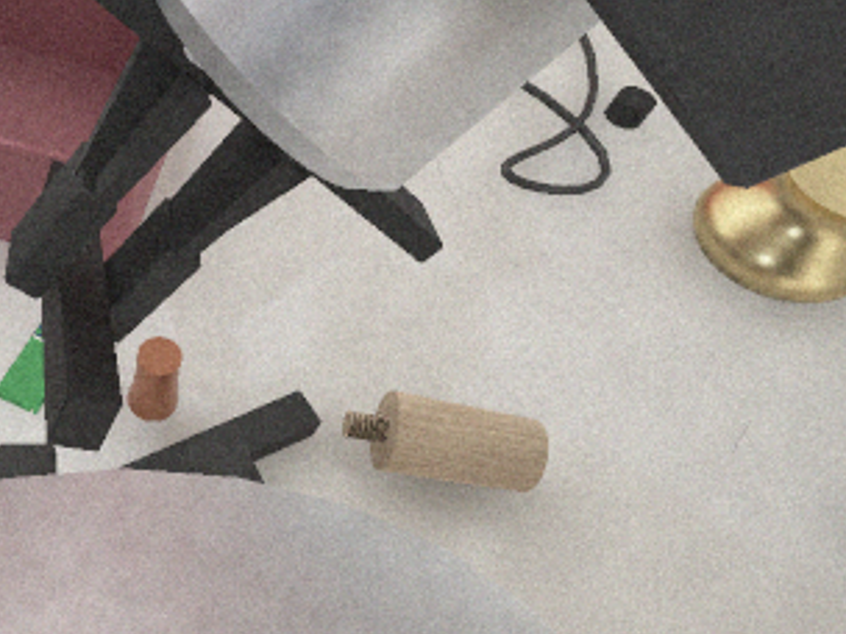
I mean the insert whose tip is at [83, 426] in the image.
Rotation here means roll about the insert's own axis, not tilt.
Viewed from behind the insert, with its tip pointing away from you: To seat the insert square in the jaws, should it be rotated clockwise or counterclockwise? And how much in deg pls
Counterclockwise, 18.4 degrees
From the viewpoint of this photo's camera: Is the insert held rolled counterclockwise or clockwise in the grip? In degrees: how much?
Counterclockwise, 18.4 degrees
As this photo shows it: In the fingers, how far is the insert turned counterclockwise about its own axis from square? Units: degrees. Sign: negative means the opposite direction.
18.4
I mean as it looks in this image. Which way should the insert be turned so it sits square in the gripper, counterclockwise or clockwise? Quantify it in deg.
Clockwise, 18.4 degrees
